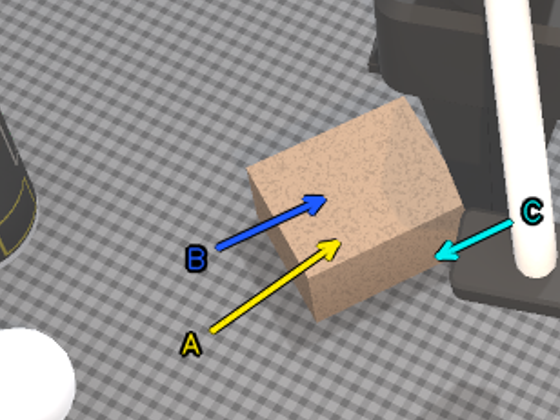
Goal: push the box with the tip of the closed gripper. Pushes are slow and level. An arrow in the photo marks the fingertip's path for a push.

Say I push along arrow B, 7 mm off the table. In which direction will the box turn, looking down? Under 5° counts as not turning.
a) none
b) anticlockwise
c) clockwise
c
